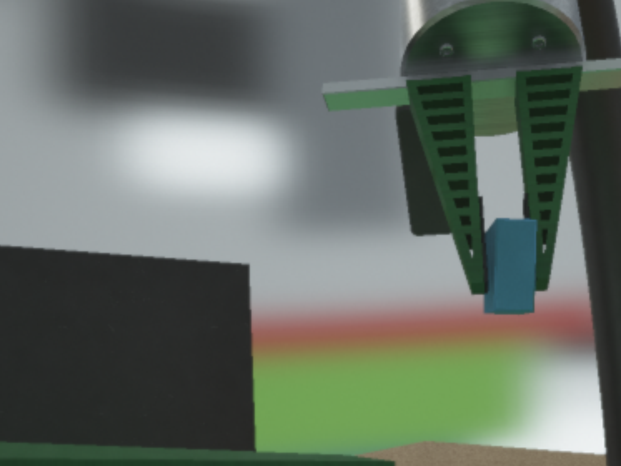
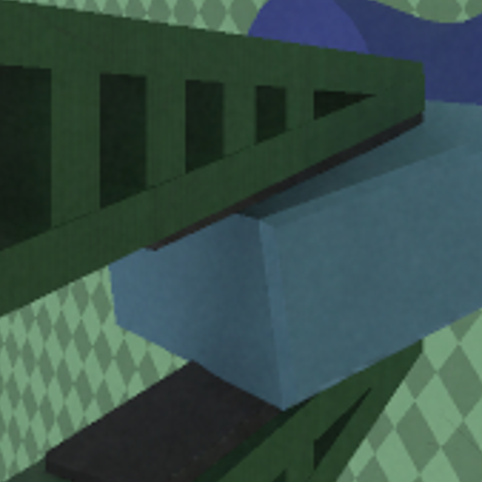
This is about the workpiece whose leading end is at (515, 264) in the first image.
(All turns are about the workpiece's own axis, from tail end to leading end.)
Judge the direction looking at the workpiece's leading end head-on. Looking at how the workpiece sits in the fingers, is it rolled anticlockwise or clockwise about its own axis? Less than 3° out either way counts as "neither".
Clockwise

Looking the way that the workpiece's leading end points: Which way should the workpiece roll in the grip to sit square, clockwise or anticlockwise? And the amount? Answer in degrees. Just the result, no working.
Clockwise, 5°

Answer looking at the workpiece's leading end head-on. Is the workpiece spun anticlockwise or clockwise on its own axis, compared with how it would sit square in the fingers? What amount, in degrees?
Clockwise, 5°
